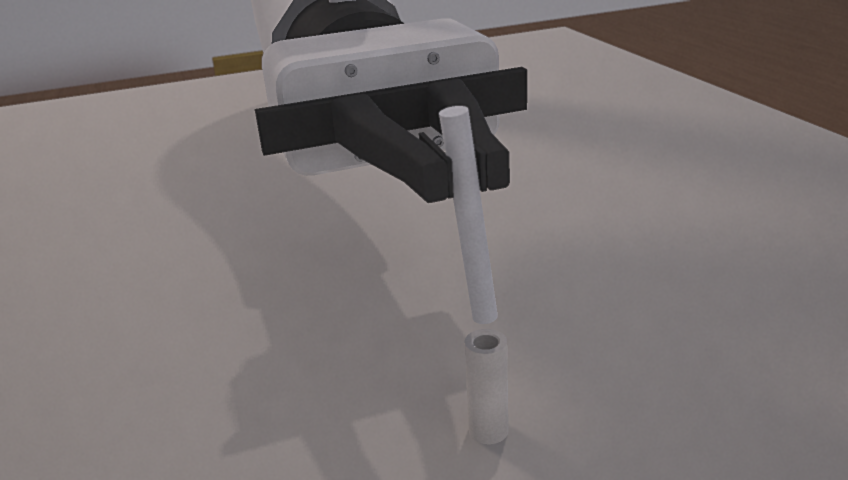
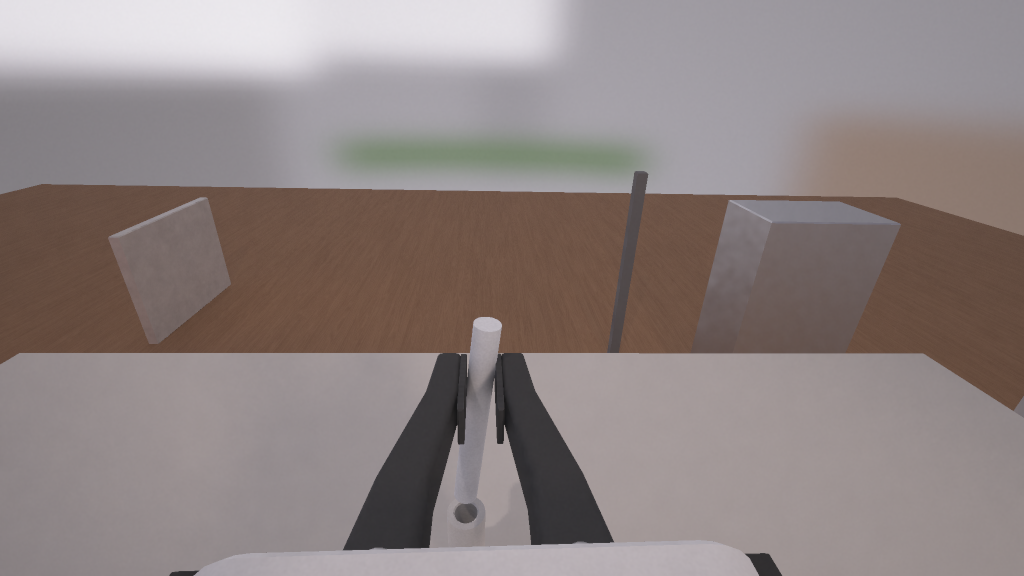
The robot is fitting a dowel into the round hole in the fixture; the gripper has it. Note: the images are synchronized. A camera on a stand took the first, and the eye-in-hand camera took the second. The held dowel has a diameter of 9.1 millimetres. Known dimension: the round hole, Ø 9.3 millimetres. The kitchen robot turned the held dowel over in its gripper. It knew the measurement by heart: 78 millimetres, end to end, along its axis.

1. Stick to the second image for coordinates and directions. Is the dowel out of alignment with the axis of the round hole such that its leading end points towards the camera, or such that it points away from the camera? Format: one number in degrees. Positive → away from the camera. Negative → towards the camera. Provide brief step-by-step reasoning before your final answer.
If it were straight, the dowel would be seen about 39° from end-on
It's seen about 39° from end-on
Its top leans 39 - 39 = 0°
Final answer: 0

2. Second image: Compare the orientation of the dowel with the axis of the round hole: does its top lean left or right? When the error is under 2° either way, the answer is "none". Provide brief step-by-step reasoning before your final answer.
Leading end at (465, 493)
50 mm back along its center line: (478, 394)
If it were straight, that would be at (463, 392)
The difference has a component of 14.9 px right
At about 2.91 px/mm, that's 14.9 / 2.91 = 5.1 mm
Its top leans asin(5.1 / 50) = 6° that way, so its leading end points left
Final answer: Right
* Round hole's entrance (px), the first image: (485, 341)
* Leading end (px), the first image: (485, 316)
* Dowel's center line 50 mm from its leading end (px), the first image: (466, 192)
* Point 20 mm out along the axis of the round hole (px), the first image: (484, 294)
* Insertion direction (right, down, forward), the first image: [0.06, 0.88, 0.47]
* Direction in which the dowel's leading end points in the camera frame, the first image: [0.16, 0.86, 0.48]
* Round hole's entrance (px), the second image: (466, 511)
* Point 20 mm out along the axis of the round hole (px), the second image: (465, 476)
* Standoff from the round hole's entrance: 10.7 mm
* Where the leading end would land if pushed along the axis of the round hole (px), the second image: (466, 512)
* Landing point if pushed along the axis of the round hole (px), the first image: (485, 340)
